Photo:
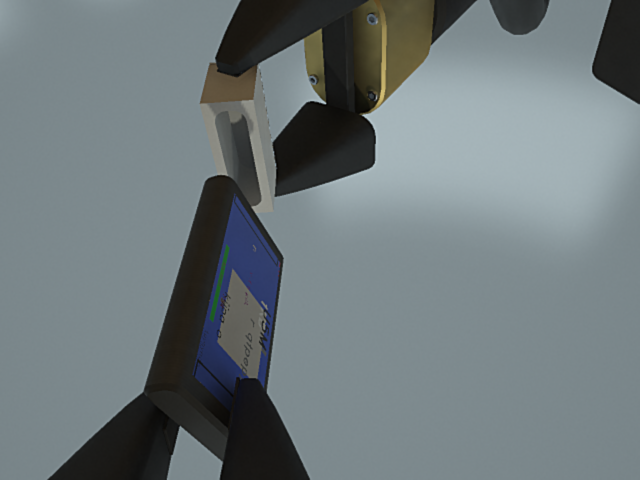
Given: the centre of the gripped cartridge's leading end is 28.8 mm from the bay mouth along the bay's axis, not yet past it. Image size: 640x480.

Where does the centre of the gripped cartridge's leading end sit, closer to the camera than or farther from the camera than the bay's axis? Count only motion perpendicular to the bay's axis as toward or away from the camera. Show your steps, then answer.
Leading end at (246, 222), bay at (239, 162)
Gap along the axis ≈ 28.8 mm
Pushed straight in, it lands at (253, 162)
Its miss has a component of 2.1 px closer to the camera
Scale that way ≈ 2.35 px/mm
Offset = 2.1 / 2.35 = 0.9 mm
Answer: closer
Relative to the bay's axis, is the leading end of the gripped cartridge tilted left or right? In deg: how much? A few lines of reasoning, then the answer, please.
Leading end at (246, 222)
50 mm back along its center line: (217, 368)
If it were straight, that would be at (230, 367)
The difference has a component of 13.1 px left
At about 4.22 px/mm, that's 13.1 / 4.22 = 3.1 mm
Its rear end leans asin(3.1 / 50) = 4° that way, so its leading end points right
Answer: 4° right
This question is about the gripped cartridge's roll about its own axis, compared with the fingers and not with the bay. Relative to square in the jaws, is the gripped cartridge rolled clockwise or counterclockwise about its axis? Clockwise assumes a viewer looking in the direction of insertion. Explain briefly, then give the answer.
Across its leading end, its midline runs from (236, 224) to (257, 219)
Square in the fingers, that would run from (234, 221) to (258, 222)
So it's rolled about 20° counterclockwise
Answer: counterclockwise
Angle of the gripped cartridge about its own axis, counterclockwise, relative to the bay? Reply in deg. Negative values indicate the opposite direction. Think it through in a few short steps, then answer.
Across its leading end, its midline runs from (236, 224) to (257, 219)
Matched to the bay, that would run from (235, 222) to (258, 221)
So it's rolled about 17° counterclockwise
Answer: 17
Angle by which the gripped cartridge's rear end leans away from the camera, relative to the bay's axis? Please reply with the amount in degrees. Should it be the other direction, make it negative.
1
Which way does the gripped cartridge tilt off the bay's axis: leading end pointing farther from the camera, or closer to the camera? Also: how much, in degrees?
1° closer
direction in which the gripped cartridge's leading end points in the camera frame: [0.05, -0.71, 0.70]
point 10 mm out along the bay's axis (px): (237, 181)
